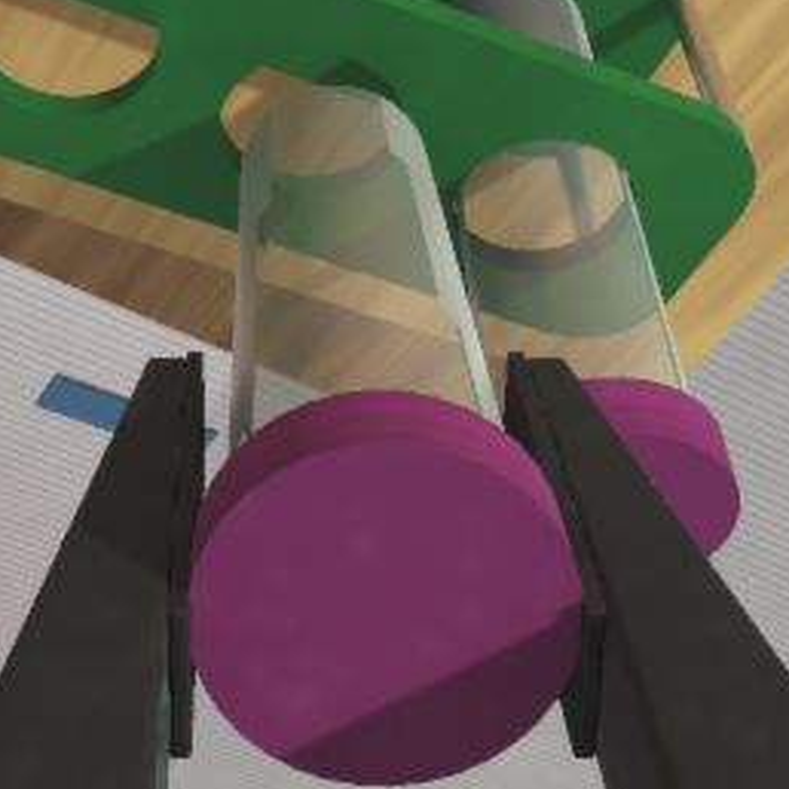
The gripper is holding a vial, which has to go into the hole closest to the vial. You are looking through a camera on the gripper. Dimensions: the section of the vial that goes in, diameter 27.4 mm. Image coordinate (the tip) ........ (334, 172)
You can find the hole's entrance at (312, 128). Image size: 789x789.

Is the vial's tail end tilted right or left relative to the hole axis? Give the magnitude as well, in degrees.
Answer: Right, 1°
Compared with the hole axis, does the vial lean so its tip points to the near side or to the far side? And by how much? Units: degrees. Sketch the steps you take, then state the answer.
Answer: If it were straight, the vial would be seen about 41° from end-on
It's seen about 21° from end-on
Its tail end leans 41 - 21 = 20° to the near side, so its tip points to the far side
Answer: Far side, 20°
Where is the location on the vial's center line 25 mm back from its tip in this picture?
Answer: (341, 239)
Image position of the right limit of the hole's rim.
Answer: (406, 124)
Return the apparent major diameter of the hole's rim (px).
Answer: 186 px
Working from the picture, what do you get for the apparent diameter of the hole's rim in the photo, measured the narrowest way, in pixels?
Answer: 143 px
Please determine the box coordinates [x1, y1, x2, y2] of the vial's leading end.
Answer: [250, 92, 417, 249]
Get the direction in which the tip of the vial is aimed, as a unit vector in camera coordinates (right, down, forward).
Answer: [0.01, -0.26, 0.96]
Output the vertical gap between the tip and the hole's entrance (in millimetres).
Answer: 9.6 mm
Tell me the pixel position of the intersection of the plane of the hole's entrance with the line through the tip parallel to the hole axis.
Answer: (331, 130)
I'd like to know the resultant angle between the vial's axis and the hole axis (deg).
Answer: 21°
